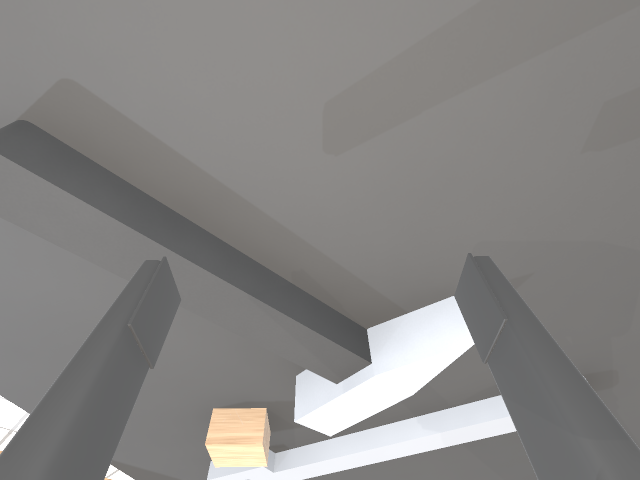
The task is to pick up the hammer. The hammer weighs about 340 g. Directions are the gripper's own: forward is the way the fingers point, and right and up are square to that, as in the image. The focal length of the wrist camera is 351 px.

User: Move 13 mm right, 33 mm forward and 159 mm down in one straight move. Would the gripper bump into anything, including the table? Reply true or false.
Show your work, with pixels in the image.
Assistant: Path of the gripper's tip: (317, 277) to (340, 431)
Height above the table: 38 mm to 5 mm
After 73 mm, a finger hits the hammer at (424, 367).
Answer: true
